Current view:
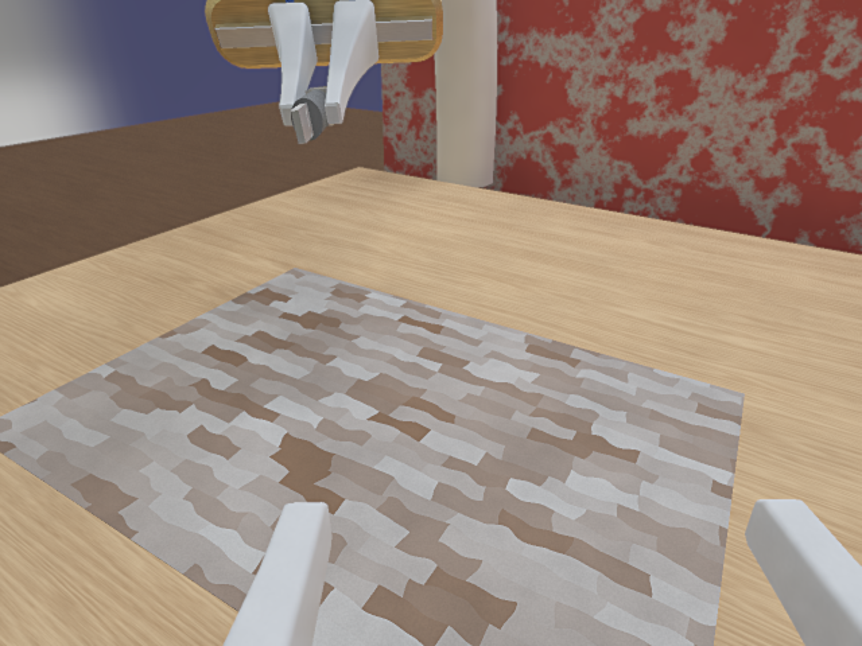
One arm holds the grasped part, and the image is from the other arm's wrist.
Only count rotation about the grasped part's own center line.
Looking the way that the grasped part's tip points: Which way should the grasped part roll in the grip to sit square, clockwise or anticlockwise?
anticlockwise
